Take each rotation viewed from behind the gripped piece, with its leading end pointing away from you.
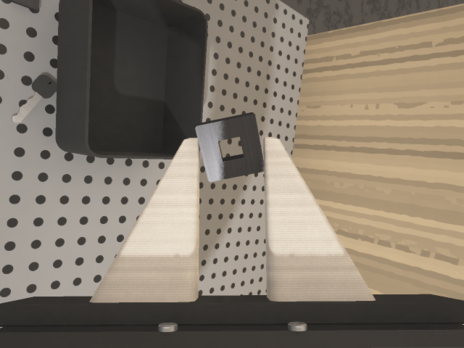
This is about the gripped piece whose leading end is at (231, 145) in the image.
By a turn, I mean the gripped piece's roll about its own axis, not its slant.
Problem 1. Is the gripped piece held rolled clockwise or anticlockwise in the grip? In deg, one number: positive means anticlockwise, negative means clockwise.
11
